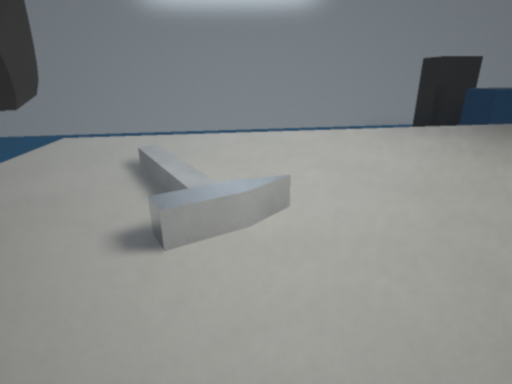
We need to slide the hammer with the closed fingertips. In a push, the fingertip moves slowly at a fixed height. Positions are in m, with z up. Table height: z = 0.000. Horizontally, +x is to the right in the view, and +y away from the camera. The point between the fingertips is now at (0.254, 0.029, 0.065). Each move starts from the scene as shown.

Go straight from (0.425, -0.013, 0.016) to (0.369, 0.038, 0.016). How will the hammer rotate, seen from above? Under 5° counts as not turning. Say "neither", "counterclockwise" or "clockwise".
counterclockwise

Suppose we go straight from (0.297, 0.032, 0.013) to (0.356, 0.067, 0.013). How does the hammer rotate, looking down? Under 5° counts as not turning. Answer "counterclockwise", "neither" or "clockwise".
clockwise

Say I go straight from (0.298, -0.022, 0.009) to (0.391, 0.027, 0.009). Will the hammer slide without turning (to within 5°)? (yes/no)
no

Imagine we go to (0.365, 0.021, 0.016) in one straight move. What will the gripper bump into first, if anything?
The hammer

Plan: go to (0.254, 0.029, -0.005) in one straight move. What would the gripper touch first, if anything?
The table

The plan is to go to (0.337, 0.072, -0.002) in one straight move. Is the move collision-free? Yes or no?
No
